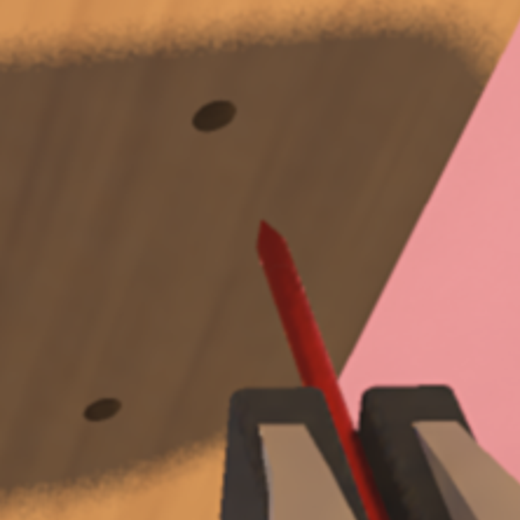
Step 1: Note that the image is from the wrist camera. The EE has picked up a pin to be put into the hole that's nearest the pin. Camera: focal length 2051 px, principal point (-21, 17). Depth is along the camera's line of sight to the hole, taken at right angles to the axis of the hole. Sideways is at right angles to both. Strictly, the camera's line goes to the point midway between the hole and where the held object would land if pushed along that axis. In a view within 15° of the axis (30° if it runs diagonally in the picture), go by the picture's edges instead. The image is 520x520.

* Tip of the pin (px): (262, 221)
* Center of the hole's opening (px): (214, 116)
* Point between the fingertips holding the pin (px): (334, 453)
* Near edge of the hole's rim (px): (208, 103)
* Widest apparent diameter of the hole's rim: 46 px
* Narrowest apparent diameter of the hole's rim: 28 px
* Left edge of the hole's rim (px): (192, 125)
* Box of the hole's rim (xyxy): [192, 100, 236, 132]
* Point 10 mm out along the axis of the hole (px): (252, 203)
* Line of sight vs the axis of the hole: 52°
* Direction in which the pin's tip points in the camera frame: [-0.06, -0.43, 0.90]

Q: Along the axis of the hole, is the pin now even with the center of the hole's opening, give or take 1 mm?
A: No
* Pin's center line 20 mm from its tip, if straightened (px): (351, 420)
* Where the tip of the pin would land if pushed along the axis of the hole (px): (215, 116)

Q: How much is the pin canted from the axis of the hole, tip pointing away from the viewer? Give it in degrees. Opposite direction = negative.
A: 23

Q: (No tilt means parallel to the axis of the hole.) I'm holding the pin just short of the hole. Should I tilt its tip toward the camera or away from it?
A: Toward the camera.

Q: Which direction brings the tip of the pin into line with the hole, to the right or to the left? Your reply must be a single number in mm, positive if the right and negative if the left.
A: -0.1

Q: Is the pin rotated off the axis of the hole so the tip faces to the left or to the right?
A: Right
